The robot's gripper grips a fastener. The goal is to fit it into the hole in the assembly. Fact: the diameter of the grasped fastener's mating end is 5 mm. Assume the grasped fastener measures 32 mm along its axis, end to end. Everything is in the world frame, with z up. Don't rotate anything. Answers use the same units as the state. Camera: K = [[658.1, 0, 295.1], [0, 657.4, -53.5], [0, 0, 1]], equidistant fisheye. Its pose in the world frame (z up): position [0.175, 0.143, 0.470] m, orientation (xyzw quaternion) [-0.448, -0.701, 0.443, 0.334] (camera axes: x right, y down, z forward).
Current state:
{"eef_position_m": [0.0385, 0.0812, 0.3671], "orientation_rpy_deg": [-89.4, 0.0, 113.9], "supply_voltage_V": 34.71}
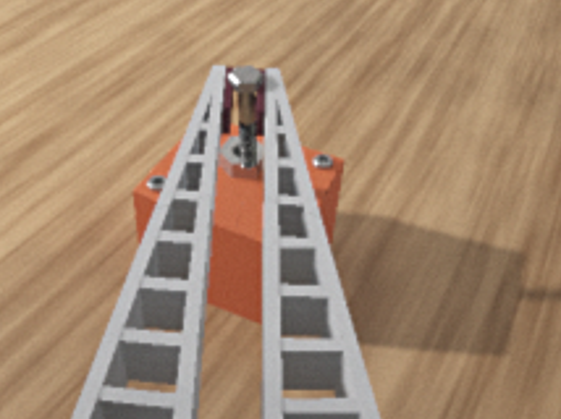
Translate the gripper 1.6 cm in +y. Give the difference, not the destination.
[0.0000, 0.0160, 0.0000]
